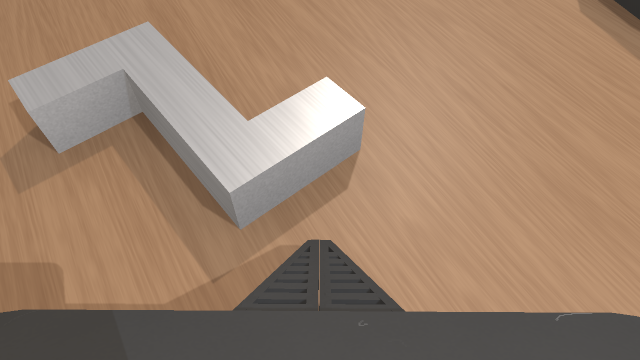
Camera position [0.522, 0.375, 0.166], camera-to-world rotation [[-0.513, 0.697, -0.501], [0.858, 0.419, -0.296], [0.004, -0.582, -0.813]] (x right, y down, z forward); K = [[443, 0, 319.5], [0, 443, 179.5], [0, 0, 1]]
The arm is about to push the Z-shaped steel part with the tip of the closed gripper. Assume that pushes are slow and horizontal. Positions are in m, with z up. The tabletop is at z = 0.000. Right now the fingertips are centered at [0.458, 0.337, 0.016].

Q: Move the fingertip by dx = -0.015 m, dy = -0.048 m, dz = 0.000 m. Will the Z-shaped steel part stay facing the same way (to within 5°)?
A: Yes.

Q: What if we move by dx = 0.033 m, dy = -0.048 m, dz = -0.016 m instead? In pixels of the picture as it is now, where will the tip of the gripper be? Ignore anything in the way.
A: [172, 278]
